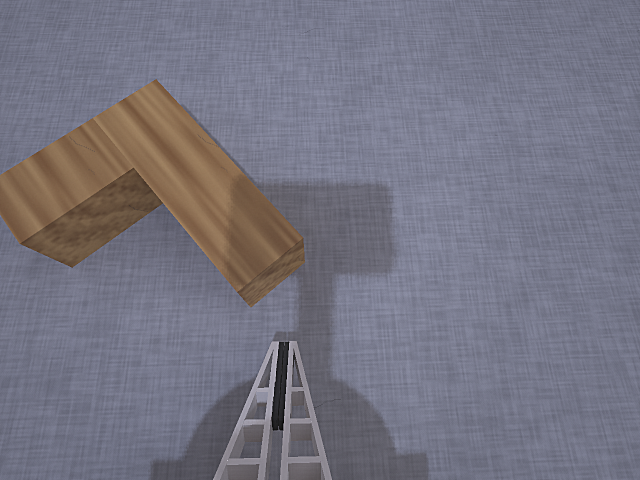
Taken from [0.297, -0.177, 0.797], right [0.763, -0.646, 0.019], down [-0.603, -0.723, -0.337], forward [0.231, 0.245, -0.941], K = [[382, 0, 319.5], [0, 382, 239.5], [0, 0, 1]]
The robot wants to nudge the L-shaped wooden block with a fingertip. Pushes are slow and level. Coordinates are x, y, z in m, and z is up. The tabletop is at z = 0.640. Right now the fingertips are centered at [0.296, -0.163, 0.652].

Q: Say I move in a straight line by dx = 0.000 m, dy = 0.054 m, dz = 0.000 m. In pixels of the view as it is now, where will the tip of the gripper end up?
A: [200, 241]

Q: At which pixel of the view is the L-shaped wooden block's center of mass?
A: [163, 194]

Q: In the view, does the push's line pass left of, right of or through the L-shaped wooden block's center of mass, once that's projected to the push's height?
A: Through it

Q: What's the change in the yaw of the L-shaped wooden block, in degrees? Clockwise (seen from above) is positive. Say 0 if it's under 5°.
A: 0
